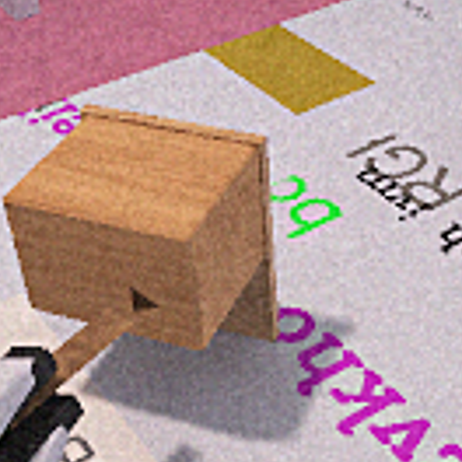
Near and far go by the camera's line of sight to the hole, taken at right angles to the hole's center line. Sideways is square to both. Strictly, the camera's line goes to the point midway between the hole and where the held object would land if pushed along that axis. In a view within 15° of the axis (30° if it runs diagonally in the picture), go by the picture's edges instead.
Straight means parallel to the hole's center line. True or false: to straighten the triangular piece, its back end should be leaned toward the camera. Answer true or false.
true
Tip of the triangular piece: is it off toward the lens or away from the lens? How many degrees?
Toward the lens, 9°
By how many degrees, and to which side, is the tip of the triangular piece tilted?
11° to the right
